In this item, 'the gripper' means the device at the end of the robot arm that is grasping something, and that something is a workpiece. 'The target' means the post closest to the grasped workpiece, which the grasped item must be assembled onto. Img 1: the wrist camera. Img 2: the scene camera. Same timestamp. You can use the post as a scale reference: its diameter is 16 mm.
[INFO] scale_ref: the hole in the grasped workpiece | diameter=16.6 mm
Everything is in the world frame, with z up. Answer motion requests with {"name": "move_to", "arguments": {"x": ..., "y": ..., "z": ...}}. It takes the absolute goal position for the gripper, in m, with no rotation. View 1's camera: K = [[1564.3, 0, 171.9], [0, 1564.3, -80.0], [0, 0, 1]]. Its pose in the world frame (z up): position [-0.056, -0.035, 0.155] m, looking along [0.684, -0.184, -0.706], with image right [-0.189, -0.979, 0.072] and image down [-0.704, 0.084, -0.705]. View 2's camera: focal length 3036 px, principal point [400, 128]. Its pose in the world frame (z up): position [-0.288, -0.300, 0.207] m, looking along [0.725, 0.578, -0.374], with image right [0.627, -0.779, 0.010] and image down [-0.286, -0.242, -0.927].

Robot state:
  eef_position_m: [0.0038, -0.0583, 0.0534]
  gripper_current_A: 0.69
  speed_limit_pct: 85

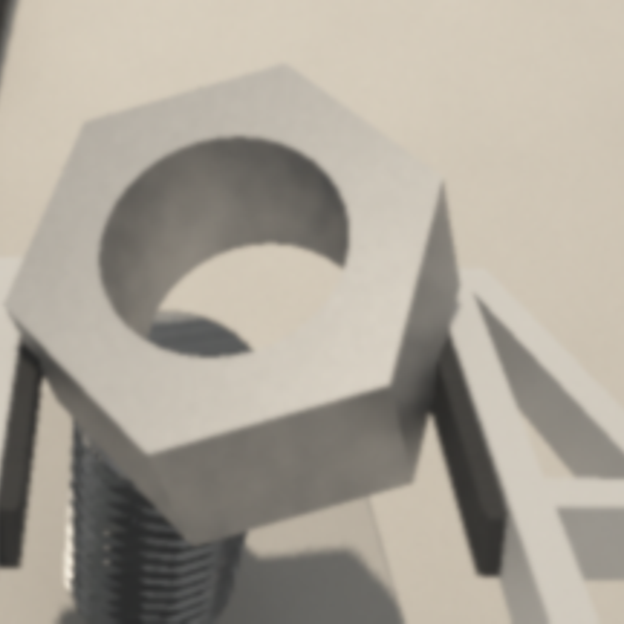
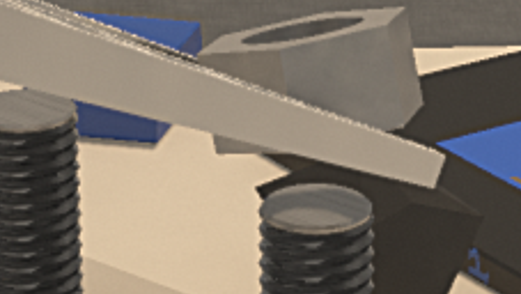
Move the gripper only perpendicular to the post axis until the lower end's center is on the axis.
{"name": "move_to", "arguments": {"x": 0.0078, "y": -0.0540, "z": 0.0534}}

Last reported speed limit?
85%

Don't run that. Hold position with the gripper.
{"name": "move_to", "arguments": {"x": 0.0038, "y": -0.0583, "z": 0.0534}}
